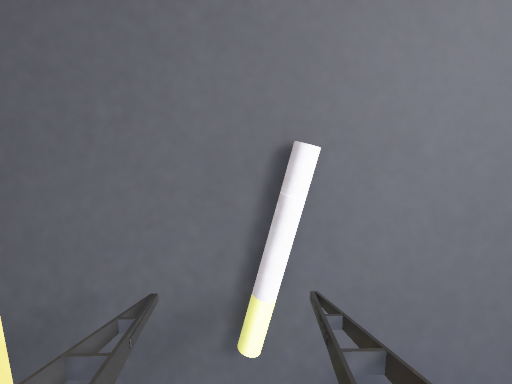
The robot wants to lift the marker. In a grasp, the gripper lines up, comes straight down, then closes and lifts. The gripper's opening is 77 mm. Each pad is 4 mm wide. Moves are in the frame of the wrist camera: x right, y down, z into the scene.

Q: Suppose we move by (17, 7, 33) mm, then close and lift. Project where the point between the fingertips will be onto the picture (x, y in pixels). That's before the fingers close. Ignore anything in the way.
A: (265, 289)

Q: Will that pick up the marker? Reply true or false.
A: false

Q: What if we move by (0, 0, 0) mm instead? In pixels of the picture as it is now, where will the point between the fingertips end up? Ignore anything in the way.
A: (234, 296)

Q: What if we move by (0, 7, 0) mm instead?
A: (234, 310)

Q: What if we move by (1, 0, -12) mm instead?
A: (234, 305)

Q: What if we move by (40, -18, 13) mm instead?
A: (307, 255)

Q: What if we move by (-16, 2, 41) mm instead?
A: (214, 277)

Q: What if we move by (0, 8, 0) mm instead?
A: (234, 312)

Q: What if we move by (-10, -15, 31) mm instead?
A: (222, 253)
